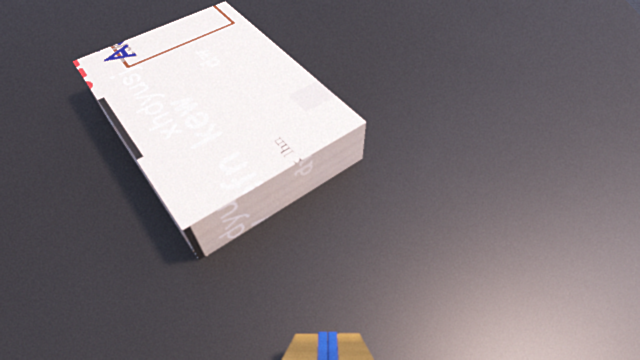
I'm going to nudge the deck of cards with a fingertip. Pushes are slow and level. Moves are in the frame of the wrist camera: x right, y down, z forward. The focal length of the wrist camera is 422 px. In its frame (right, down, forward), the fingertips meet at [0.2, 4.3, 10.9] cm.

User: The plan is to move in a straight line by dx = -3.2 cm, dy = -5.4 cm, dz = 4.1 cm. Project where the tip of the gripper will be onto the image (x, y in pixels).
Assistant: [235, 148]

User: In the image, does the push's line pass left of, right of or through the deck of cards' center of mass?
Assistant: Through it

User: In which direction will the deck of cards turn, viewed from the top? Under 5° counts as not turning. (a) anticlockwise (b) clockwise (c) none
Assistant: c
